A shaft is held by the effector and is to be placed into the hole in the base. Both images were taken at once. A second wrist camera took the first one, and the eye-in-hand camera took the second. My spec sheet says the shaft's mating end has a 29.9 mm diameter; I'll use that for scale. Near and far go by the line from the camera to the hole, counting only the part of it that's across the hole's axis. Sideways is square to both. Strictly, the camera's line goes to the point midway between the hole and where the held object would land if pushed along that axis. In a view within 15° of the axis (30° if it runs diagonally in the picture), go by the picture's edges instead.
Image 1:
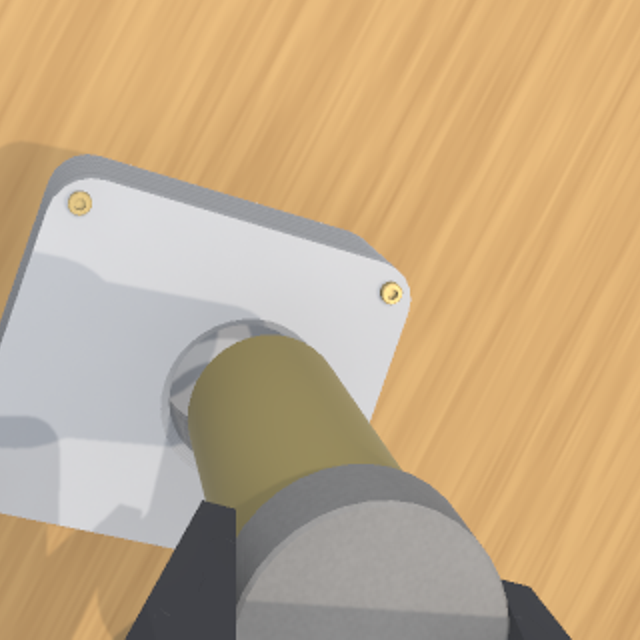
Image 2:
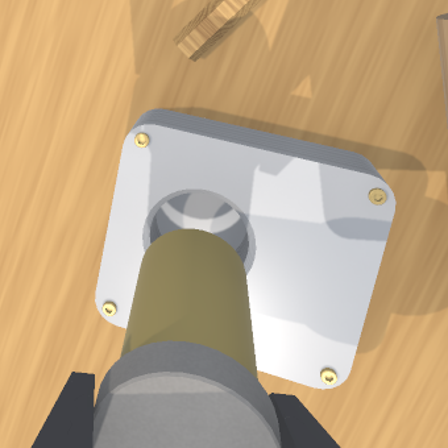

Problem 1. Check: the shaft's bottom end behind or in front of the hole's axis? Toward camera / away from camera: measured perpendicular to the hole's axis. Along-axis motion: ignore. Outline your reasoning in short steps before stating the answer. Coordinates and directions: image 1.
Image 1: tip at x=266, y=412, hole at x=243, y=400
Image 2: tip at x=192, y=277, hole at x=197, y=242
Let g be the gap along the axis, d the offset away from image 1's camera, and s the offset to the right in image 1
s ≈ 2.9 mm
In image 1 it looks 3.7 mm out along the axis: 0.51 g + 0.86 d - 0.01 s = 3.7
In image 2 it looks 9.7 mm out along the axis: 0.44 g - 0.71 d + 0.55 s = 9.7
Solving: g = 13.0 mm, d = -3.4 mm
So: In front

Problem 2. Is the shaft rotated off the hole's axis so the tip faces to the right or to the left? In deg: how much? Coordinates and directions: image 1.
0°

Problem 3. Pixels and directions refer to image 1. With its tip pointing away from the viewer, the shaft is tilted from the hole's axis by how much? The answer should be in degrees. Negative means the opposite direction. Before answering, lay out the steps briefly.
Tip at x=266, y=412
50 mm back along its center line: x=346, y=592
If it were straight, that would be at x=357, y=608
The difference has a component of 19.2 px toward the viewer
At about 6.77 px/mm, that's 19.2 / 6.77 = 2.8 mm
Its rear end leans asin(2.8 / 50) = 3° that way, so its tip points away from the viewer
So: 3

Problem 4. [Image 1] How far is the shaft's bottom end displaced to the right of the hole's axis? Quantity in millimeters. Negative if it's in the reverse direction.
2.9
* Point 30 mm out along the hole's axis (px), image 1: x=282, y=488
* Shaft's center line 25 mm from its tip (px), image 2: x=189, y=335
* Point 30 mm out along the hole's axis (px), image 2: x=191, y=295
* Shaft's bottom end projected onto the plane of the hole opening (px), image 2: x=195, y=255
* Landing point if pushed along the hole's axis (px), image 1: x=250, y=379
